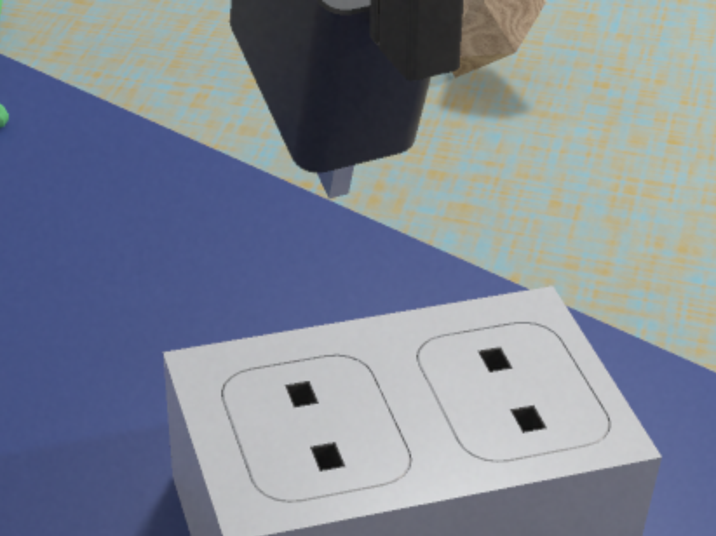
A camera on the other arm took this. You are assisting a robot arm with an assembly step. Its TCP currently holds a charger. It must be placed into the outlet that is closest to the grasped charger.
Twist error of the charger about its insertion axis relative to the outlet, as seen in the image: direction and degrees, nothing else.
counterclockwise 6.8°
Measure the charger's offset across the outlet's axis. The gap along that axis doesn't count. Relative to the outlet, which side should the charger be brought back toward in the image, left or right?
Right
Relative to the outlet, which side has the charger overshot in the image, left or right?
Left
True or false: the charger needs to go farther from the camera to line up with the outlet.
True
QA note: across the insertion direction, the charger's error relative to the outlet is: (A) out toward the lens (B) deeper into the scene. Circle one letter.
A
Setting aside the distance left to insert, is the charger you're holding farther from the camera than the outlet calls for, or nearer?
Nearer
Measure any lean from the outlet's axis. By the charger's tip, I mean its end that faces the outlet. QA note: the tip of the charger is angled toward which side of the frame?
Left
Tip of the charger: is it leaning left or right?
Left.
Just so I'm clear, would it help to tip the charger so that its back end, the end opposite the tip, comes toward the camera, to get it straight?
No
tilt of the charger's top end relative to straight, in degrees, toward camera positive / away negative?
+18.2°
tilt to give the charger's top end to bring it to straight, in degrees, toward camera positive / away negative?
-18.2°
